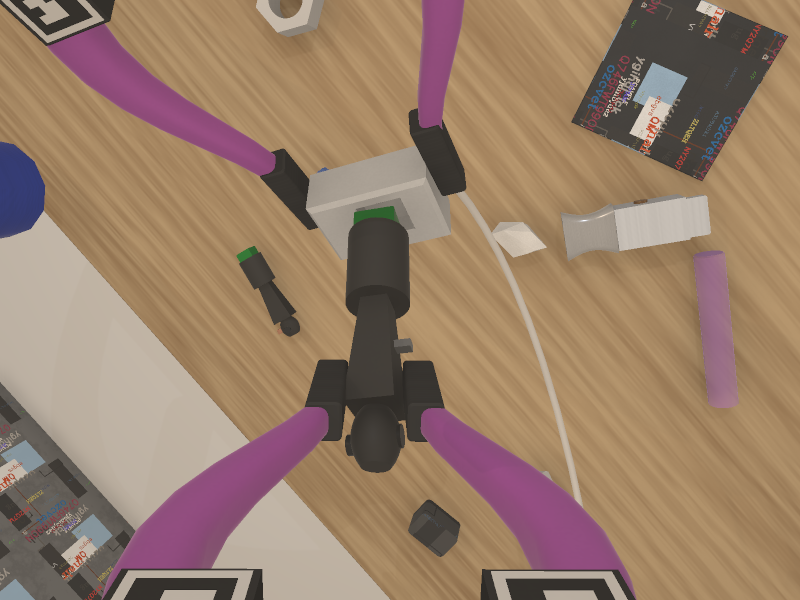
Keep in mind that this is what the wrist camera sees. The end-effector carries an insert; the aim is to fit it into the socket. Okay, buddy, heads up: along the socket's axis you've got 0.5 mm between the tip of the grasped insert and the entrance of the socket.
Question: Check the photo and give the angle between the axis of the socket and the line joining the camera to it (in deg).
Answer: 46.8°

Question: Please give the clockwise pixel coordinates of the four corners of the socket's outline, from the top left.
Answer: [355, 209], [399, 198], [414, 229], [373, 239]

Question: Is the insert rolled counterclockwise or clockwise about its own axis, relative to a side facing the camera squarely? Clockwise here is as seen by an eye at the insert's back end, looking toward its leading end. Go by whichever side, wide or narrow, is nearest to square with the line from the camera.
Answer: counterclockwise

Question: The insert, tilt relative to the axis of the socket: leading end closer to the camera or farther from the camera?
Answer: closer

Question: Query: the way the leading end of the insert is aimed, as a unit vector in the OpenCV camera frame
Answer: [0.00, -0.85, 0.53]

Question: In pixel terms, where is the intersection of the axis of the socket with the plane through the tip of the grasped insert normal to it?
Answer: [385, 220]

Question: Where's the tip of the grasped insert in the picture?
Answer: [378, 220]

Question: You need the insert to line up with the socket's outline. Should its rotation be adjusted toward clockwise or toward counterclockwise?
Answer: It should be adjusted toward counterclockwise.

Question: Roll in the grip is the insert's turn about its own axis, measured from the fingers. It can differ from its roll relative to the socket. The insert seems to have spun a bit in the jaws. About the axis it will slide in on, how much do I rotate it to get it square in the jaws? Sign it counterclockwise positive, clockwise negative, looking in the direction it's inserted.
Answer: -15.0°

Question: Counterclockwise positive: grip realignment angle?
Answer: -15.0°

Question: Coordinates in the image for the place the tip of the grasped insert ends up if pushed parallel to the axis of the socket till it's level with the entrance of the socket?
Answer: [378, 219]

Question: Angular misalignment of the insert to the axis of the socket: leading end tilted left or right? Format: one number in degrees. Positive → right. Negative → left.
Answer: -1.2

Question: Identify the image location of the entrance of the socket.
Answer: [385, 219]

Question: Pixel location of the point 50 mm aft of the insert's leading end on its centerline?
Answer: [377, 370]

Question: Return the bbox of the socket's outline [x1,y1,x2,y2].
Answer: [355, 198, 414, 239]
